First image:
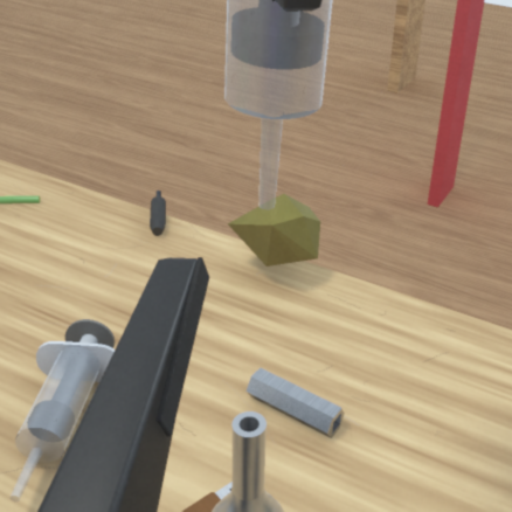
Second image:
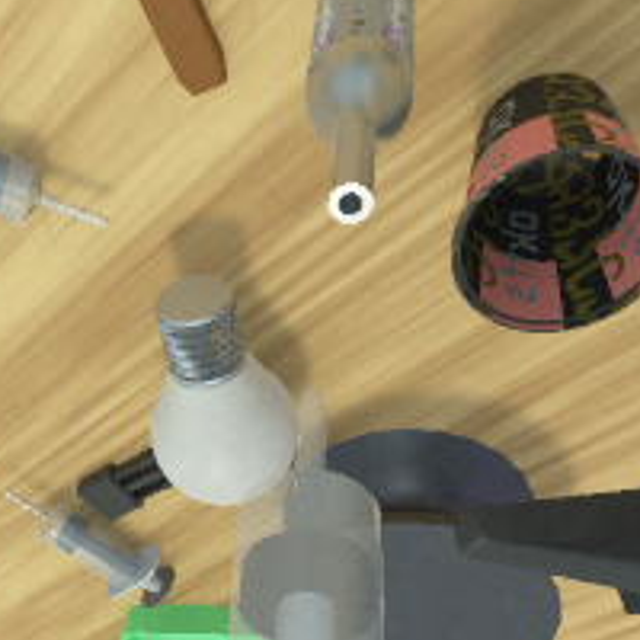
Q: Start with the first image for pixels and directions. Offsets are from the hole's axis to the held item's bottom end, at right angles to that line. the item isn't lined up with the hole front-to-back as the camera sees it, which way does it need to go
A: forward, toward the camera

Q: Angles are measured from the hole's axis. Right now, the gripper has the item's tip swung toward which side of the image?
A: Left

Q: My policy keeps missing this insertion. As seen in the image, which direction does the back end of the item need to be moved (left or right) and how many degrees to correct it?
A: Left, 2 degrees

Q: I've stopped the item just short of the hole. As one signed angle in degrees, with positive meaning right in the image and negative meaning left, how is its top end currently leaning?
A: 2°

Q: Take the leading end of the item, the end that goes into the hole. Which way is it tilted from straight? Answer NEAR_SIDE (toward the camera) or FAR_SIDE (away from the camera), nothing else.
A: FAR_SIDE

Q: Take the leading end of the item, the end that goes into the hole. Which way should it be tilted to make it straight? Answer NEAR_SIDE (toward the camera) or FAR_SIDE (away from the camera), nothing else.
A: NEAR_SIDE

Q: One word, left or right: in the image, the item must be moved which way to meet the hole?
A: left

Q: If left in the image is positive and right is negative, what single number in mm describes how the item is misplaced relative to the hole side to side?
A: -3 mm

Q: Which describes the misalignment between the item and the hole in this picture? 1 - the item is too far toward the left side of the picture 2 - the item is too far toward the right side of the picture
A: 2
